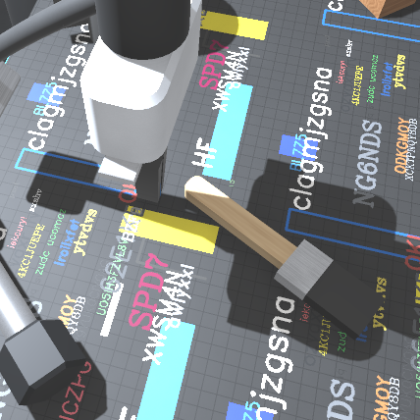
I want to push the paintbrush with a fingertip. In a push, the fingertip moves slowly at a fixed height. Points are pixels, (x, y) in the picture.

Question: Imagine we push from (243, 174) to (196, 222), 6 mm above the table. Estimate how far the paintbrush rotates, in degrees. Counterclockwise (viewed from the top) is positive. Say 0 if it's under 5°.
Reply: 21
